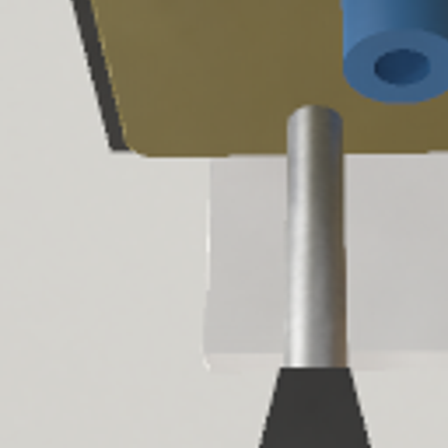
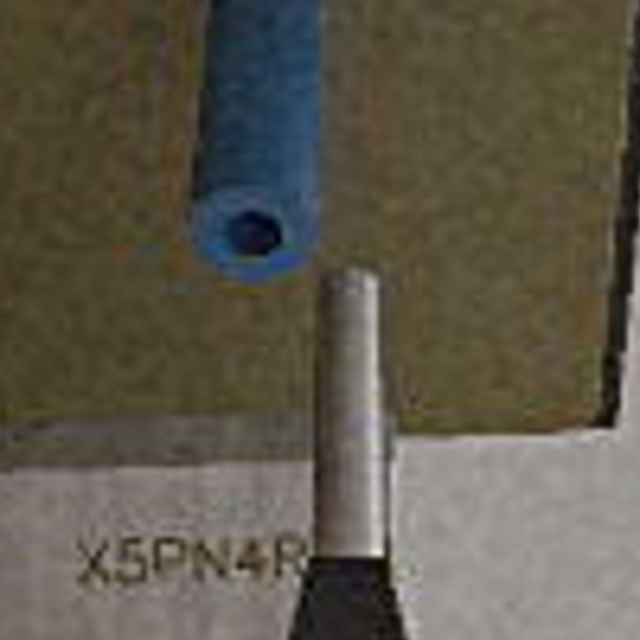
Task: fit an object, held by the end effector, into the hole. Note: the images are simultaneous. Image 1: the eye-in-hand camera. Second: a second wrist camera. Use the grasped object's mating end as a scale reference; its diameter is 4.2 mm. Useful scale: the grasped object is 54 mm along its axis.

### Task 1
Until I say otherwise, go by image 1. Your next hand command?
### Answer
Swing the object's tail end 4° to the far side, pivoting on its tip. Move the object 6.7 mm right. Then guide it straight in.
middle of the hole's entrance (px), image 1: (402, 67)
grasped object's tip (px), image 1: (315, 124)
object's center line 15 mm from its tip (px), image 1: (315, 292)
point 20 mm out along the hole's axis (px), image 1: (411, 296)
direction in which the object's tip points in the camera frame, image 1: [0.00, -0.71, 0.70]
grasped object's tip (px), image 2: (347, 287)
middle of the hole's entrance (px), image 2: (251, 234)
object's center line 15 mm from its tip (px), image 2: (346, 472)
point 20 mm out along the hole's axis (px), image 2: (239, 456)
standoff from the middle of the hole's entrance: 5.4 mm
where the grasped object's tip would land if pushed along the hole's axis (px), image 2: (346, 233)
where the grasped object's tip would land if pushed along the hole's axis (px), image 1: (316, 67)
